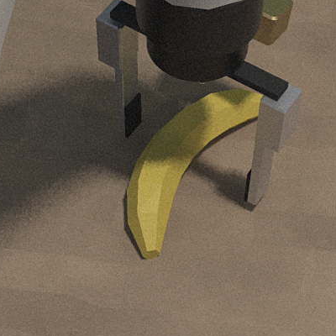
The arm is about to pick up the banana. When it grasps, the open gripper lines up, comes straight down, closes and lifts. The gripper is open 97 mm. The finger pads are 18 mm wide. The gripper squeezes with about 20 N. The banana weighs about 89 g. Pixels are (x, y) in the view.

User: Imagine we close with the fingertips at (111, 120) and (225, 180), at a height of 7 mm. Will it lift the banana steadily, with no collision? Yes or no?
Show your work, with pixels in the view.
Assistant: Way in: clear.
The fingers overlap it by 22 mm from their tips.
Width at the pads: 34 mm
Once gripped, the pads press on it head-on.
Weight: about 89 g
Center of mass: (182, 152), 8 mm horizontally from the middle of where it's gripped
The pads can hold that.
Answer: Yes
